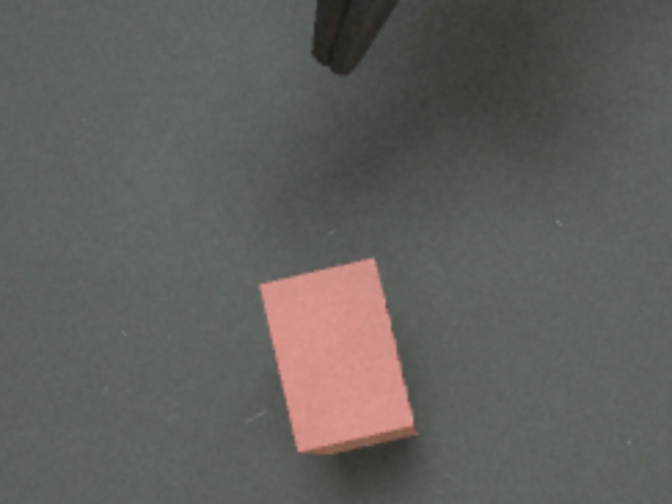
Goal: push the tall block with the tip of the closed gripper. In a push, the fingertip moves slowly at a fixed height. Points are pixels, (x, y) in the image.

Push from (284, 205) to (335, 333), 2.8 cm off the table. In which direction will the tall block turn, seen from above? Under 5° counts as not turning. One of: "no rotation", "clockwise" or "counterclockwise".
no rotation
